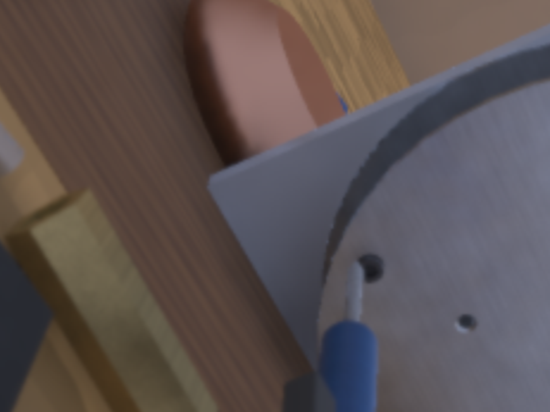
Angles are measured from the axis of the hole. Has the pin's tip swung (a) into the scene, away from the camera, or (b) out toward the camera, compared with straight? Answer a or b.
a

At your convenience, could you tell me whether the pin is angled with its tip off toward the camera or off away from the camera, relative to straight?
Away

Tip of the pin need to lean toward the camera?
Yes

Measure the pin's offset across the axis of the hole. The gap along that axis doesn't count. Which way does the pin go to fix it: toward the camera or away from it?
Away from the camera, 23 mm.

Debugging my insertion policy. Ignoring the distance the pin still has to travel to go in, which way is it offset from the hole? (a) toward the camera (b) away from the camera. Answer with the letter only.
a

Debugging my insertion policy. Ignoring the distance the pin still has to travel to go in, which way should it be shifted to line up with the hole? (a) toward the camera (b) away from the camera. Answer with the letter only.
b

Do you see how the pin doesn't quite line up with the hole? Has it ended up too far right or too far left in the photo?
It's ended up too far left.

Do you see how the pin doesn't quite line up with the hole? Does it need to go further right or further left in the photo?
It needs to go further right.

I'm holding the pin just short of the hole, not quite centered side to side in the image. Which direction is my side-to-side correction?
Rightward.
